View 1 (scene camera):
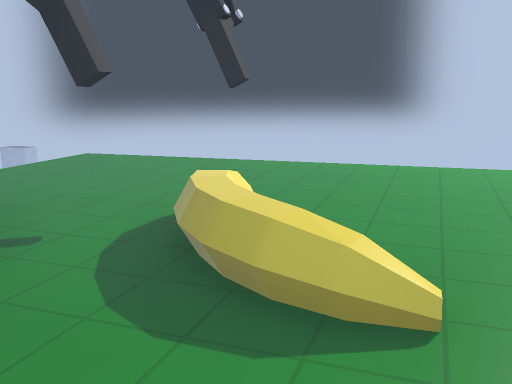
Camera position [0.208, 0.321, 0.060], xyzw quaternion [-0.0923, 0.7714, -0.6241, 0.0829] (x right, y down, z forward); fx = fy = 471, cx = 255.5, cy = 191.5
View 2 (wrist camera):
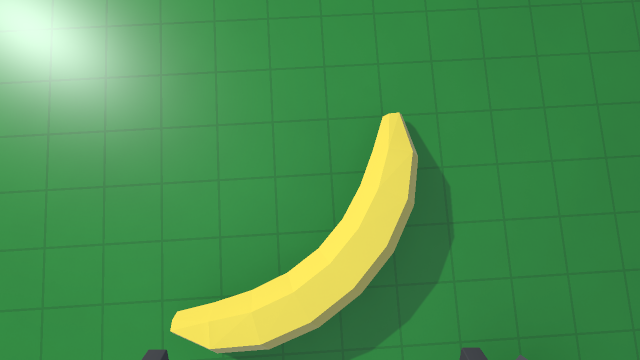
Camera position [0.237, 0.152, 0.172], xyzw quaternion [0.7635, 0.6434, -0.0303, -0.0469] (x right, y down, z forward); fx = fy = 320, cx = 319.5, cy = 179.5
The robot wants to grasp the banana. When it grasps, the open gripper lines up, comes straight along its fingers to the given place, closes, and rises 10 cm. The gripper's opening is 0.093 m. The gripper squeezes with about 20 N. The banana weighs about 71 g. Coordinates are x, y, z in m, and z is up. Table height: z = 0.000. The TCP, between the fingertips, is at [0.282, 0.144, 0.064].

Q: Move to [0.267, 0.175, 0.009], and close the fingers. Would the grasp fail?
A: Yes.

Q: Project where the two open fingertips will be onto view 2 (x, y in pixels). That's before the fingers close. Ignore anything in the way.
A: [278, 268] and [464, 267]
